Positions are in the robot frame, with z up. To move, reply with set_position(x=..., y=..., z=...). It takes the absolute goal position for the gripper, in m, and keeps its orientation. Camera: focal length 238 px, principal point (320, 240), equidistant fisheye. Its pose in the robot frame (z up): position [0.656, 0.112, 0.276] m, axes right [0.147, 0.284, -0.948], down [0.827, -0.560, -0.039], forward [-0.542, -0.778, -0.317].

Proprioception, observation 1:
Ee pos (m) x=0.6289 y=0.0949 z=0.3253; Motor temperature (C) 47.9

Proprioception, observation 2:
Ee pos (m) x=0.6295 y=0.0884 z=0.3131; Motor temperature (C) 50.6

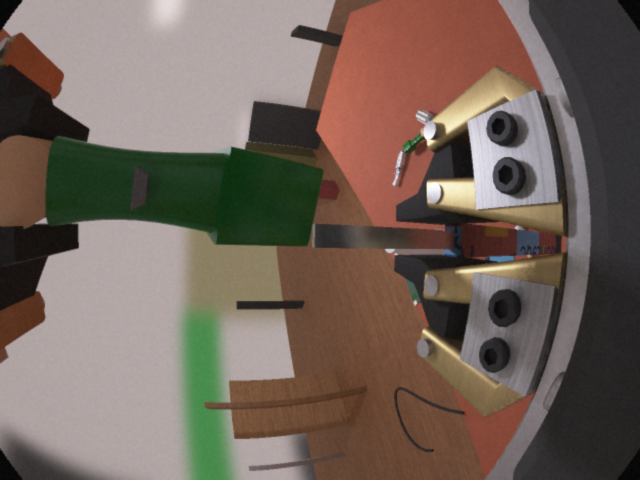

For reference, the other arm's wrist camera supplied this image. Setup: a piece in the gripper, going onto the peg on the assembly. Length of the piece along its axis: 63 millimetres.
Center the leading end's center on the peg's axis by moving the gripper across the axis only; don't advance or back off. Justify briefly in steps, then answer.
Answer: Now at x=0.6295 y=0.0884 z=0.3131
Move by x=0.0048 y=-0.0054 z=-0.0003
x: 0.6295 + 0.0048 = 0.6343
y: 0.0884 - 0.0054 = 0.0830
z: 0.3131 - 0.0003 = 0.3128
Answer: set_position(x=0.6343, y=0.0830, z=0.3128)
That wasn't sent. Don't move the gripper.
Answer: set_position(x=0.6295, y=0.0884, z=0.3131)
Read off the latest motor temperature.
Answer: 50.6 C
